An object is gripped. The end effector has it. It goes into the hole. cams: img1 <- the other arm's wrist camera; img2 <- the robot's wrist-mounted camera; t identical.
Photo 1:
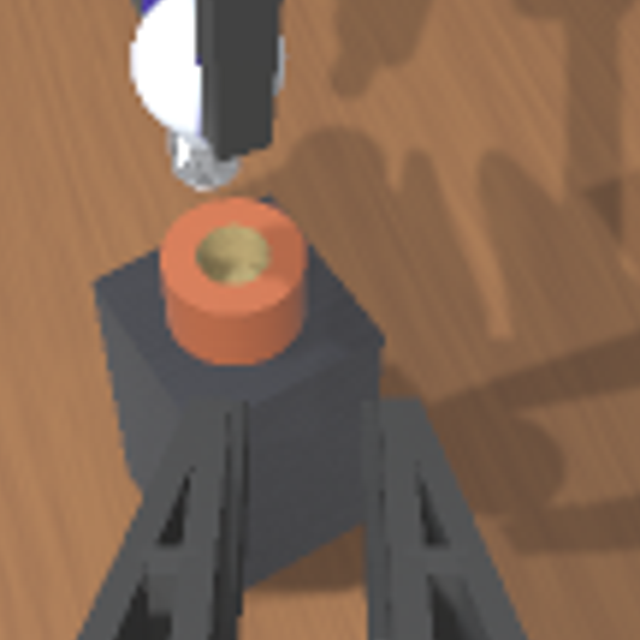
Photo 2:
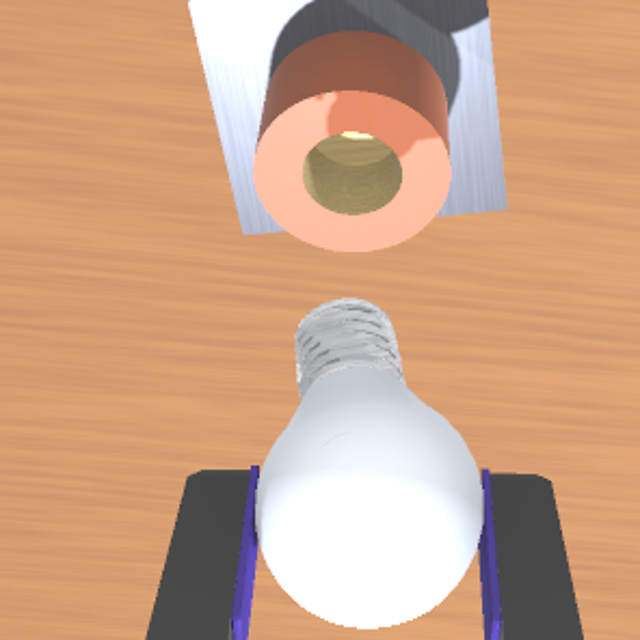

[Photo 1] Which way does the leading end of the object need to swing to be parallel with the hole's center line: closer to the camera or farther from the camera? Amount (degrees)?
7 deg closer

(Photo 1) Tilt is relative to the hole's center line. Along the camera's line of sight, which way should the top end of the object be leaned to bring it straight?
Away from the camera

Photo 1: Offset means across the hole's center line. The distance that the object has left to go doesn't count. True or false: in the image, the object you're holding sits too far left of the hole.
True

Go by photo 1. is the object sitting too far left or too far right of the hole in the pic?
too far left

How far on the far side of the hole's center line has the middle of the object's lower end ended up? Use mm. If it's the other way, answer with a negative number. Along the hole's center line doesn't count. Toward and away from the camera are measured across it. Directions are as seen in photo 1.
-1

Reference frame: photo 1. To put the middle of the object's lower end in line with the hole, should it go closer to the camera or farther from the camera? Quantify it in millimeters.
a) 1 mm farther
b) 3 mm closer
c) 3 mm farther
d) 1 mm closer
a

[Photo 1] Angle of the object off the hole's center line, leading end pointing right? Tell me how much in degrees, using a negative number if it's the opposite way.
-3
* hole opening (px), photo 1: [233, 254]
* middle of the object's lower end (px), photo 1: [205, 160]
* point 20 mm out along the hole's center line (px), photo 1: [229, 181]
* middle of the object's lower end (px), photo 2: [344, 334]
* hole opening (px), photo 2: [352, 174]
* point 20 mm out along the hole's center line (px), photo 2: [346, 269]
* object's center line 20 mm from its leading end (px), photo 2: [363, 461]
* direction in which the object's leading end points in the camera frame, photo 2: [-0.15, -0.53, 0.84]
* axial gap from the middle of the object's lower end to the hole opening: 27 mm
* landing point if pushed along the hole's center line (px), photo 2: [352, 199]
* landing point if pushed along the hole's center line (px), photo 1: [212, 262]

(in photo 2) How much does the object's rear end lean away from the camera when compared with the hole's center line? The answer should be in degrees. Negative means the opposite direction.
-1

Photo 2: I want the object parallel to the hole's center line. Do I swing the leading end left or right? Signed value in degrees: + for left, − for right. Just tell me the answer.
-8
